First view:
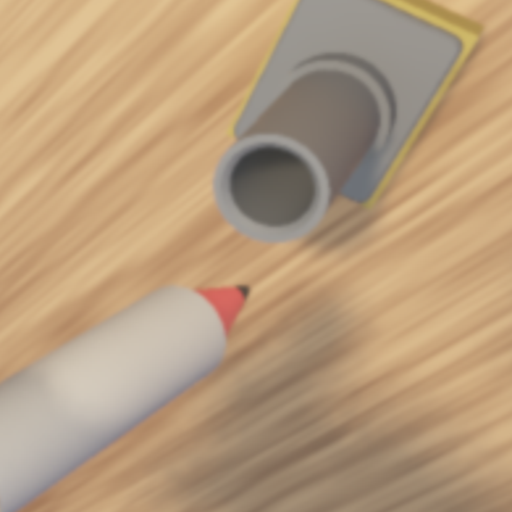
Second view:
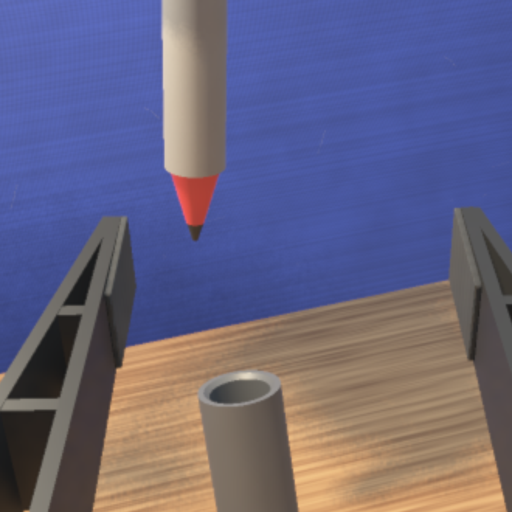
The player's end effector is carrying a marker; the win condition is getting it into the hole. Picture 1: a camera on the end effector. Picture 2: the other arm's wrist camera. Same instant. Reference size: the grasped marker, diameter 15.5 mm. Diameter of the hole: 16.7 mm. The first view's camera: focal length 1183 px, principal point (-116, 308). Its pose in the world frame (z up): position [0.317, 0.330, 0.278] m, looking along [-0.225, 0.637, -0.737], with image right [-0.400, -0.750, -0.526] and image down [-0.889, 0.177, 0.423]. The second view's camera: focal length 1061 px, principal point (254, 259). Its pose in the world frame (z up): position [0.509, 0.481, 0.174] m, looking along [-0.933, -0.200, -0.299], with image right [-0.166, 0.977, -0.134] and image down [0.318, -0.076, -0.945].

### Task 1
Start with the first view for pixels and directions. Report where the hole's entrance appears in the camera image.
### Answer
(269, 189)
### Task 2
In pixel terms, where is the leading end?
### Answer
(246, 289)
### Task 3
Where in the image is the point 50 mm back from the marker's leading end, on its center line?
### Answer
(68, 405)
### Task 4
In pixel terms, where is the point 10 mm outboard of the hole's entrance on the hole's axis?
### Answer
(254, 208)
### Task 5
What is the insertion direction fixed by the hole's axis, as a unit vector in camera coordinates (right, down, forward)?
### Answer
[0.53, -0.42, 0.74]
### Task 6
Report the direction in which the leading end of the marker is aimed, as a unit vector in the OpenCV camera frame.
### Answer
[0.70, -0.34, 0.63]
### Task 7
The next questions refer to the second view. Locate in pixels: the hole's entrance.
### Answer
(239, 387)
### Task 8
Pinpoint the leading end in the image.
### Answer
(195, 239)
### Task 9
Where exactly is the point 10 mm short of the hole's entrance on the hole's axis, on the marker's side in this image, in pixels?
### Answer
(233, 353)
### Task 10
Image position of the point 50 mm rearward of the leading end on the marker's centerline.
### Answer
(194, 51)
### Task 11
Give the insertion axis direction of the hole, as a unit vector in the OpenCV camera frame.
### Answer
[0.13, 0.94, 0.30]
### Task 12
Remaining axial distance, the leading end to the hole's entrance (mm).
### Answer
40.9 mm
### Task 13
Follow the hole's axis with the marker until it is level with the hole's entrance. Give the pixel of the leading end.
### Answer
(217, 382)
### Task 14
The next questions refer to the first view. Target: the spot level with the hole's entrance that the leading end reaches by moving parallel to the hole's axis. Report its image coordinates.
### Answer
(310, 201)
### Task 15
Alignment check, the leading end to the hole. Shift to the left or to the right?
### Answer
Left
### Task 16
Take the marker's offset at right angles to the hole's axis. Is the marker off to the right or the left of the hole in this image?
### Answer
The right
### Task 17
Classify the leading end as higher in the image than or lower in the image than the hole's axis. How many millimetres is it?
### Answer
Lower, 0.7 mm
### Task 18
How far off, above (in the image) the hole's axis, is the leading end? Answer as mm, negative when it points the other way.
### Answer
-0.7
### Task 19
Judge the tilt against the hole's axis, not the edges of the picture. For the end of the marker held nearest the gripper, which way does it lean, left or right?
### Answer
left
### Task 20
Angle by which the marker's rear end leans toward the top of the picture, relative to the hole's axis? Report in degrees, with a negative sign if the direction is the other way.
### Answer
+1
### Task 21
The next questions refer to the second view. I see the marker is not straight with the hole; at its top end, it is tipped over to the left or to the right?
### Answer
It is tipped to the right.
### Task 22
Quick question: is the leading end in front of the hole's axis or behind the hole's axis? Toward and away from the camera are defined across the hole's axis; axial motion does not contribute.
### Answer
Behind
